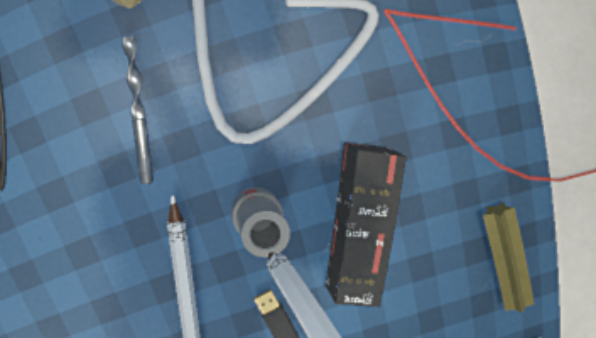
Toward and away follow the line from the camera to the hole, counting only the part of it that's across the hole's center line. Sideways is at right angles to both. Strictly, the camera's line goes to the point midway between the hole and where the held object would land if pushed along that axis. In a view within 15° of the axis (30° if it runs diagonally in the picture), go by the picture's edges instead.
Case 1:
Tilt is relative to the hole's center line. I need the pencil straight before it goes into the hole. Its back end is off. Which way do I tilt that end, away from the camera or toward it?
Toward the camera.

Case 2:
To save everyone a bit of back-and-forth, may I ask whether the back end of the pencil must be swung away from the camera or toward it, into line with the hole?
Toward

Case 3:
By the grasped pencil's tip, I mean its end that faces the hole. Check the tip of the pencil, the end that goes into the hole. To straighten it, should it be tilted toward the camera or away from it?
Away from it

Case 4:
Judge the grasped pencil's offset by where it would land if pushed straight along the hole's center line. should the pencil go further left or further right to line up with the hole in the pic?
further right

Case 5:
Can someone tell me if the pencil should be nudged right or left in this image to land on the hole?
It should be nudged right.

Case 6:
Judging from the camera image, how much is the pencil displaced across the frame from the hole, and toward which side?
1.7 mm toward the left

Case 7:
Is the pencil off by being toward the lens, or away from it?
Away from the lens, 2.8 mm.

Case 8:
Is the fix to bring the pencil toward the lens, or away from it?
Toward the lens, 2.8 mm.

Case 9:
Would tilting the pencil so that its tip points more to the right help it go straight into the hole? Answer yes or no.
yes

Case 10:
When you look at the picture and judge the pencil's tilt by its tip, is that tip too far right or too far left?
The tip is too far left.

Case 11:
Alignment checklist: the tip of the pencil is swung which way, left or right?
left
